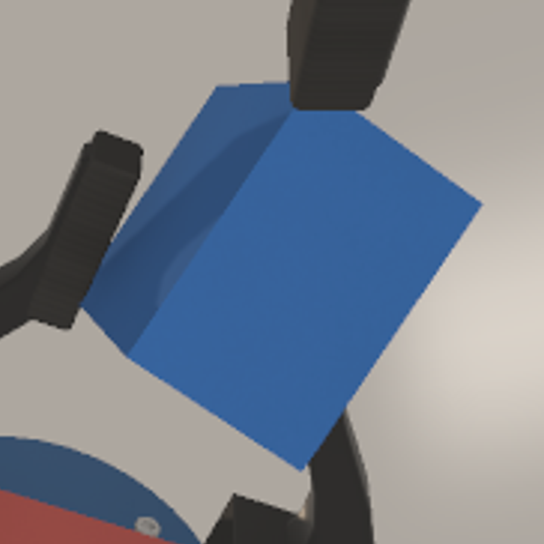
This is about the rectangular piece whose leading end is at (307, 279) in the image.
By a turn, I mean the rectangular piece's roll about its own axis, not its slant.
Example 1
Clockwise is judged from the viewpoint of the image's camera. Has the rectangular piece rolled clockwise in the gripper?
yes
